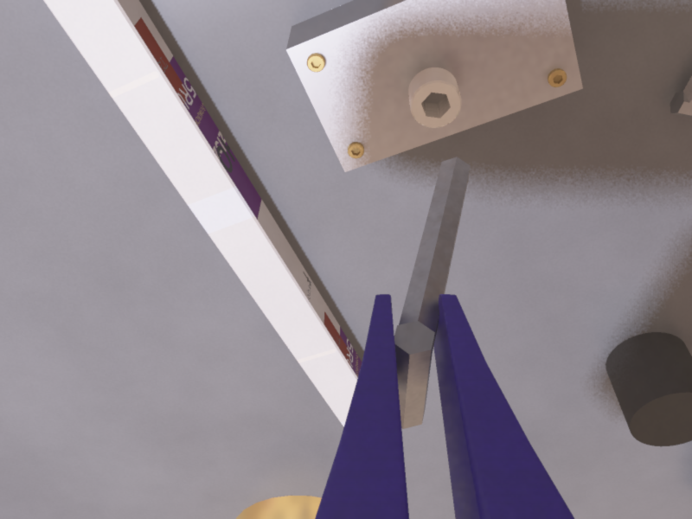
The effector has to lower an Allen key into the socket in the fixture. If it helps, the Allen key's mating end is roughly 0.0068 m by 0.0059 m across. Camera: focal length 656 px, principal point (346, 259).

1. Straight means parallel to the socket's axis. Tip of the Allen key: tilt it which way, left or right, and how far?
15° to the left

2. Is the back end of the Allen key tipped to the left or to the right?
left

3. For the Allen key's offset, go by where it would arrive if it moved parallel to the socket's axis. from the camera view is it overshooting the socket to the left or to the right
to the right

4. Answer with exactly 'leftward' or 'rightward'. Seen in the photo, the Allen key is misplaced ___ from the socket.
rightward

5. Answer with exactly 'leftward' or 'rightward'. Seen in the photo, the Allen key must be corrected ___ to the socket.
leftward

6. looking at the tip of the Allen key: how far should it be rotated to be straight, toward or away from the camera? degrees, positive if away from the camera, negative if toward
+2°

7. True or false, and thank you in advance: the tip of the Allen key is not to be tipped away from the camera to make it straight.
False

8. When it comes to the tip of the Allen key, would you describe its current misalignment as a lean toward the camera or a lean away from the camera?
Toward

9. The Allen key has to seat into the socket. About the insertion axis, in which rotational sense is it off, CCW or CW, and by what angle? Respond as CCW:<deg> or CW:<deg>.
CW:23

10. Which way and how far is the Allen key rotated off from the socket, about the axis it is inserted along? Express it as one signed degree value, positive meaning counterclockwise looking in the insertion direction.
-23°
